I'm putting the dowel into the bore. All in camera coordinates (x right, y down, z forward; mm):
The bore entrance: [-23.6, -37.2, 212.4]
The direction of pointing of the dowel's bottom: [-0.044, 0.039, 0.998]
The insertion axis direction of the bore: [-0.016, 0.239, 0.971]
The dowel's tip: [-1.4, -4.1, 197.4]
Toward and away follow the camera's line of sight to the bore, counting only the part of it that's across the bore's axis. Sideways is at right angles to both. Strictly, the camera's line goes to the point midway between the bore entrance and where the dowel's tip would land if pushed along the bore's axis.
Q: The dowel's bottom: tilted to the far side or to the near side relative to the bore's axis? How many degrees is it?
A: 12° to the far side
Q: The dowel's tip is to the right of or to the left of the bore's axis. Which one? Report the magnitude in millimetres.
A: 17.0 mm right
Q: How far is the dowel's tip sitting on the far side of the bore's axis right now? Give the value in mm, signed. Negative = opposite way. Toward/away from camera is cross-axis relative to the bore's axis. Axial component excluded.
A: -38.3
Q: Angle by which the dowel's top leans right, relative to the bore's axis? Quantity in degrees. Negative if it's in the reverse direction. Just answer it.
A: 0
